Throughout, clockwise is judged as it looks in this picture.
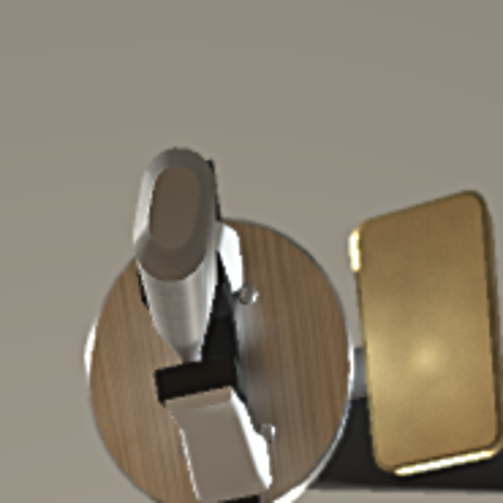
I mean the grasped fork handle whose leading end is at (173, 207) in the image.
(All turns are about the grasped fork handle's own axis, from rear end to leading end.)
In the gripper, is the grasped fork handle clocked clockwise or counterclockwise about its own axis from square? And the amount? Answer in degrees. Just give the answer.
22° clockwise
